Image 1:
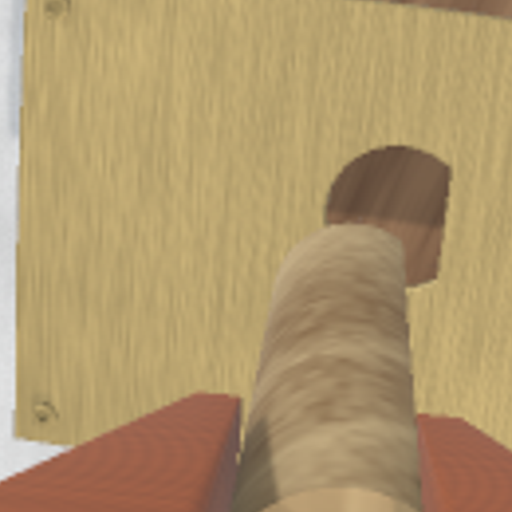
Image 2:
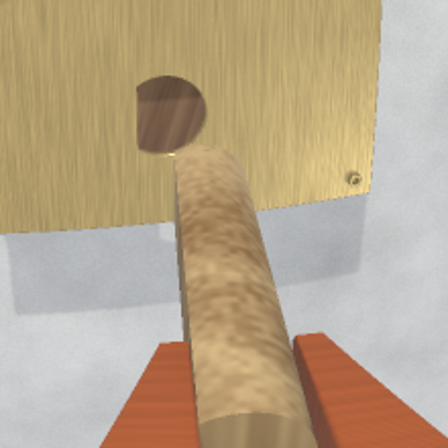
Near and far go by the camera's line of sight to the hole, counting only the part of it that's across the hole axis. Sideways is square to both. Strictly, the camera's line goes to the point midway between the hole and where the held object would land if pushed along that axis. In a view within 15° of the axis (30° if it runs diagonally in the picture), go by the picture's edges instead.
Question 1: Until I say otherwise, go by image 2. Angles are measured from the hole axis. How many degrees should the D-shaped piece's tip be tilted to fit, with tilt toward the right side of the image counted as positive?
-9.2°
